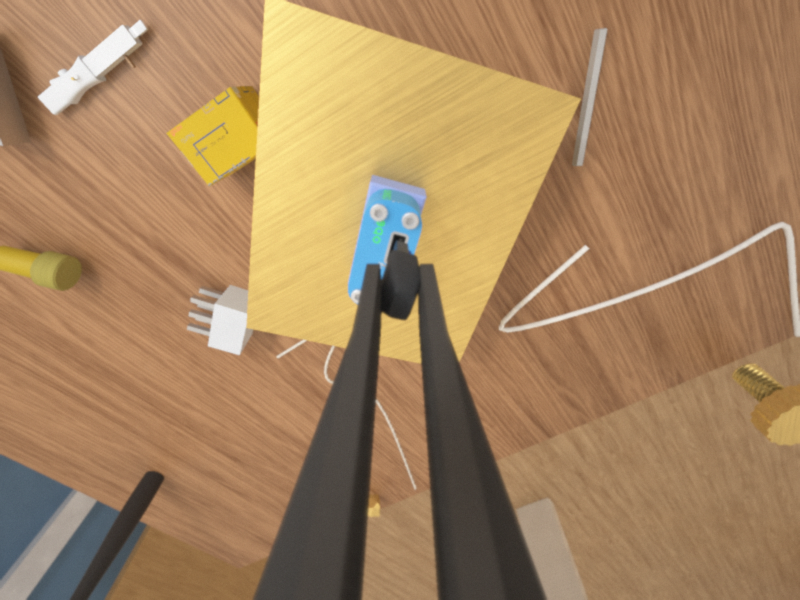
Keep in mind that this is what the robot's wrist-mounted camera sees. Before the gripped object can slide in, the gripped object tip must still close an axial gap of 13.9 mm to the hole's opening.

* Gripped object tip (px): [397, 256]
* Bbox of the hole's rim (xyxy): [386, 233, 406, 264]
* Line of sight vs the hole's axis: 23.3°
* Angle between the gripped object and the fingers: 2.3°
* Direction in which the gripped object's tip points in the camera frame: [-0.04, -0.53, 0.85]
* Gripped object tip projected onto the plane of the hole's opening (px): [397, 242]

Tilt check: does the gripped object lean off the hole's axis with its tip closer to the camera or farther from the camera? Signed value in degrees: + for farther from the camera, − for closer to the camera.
-0.5

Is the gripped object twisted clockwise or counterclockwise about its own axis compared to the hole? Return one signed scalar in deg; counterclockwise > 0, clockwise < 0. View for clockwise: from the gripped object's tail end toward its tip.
-1.6

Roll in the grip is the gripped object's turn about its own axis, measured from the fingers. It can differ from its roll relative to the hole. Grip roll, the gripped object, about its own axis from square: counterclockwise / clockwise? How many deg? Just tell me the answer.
Clockwise, 16.7°

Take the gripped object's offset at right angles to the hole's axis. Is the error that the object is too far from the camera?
No

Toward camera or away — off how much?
3 mm toward the camera.

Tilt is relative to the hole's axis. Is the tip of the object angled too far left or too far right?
Too far left
